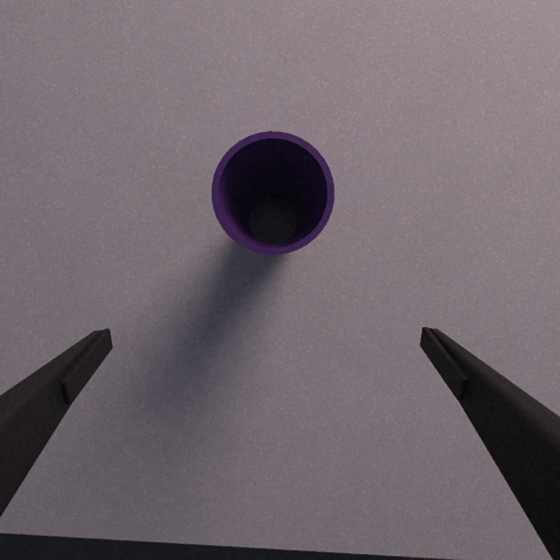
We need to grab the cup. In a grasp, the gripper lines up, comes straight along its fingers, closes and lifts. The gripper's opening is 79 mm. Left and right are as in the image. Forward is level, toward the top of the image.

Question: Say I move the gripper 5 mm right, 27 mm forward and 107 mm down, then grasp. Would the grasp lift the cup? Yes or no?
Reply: No

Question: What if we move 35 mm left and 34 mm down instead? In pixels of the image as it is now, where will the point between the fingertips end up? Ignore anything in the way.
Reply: (165, 321)

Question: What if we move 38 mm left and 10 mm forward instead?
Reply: (119, 296)
